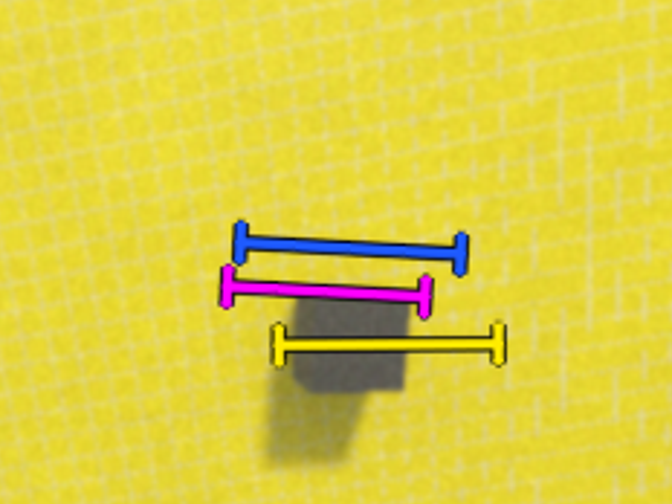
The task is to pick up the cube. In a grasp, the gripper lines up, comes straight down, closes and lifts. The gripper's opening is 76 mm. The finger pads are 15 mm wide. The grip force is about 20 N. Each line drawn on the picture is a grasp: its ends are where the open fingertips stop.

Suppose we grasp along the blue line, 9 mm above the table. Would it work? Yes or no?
No
